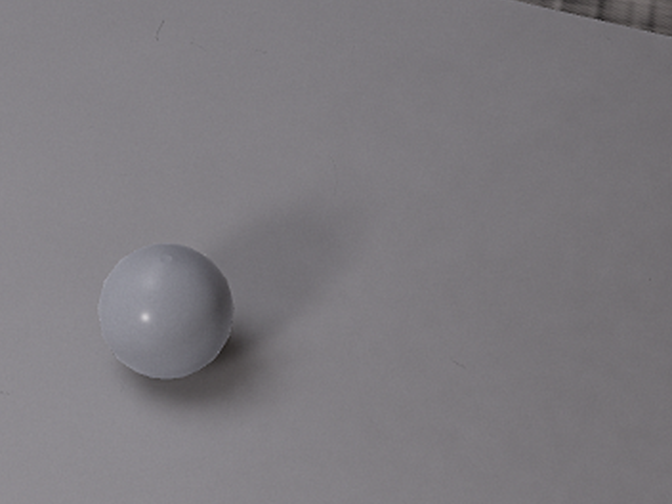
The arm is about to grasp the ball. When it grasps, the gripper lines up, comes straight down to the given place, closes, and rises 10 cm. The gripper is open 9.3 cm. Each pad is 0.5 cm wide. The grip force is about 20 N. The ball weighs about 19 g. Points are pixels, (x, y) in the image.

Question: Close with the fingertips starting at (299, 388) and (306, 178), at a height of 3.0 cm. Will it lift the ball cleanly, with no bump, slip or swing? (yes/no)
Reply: no
